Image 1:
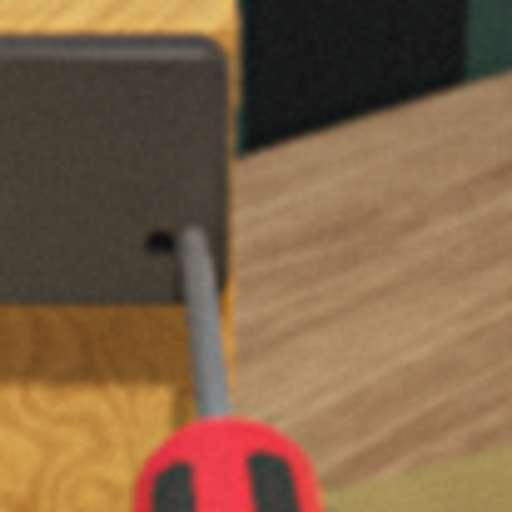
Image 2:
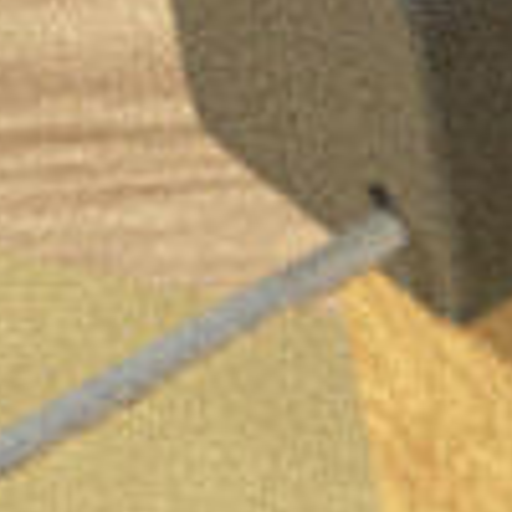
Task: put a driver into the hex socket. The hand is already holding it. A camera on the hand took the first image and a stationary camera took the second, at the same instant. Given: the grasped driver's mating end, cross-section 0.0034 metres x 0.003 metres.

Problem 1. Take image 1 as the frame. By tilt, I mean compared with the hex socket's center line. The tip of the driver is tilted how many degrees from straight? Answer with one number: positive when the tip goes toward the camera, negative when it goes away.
-3°
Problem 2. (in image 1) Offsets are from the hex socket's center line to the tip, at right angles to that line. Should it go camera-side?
No.
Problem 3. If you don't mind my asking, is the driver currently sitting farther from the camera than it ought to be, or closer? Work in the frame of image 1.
closer
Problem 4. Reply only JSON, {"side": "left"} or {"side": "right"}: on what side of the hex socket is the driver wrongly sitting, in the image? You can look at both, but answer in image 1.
{"side": "right"}
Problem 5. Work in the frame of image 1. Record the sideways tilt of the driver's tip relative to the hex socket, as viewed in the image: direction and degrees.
Left, 3°
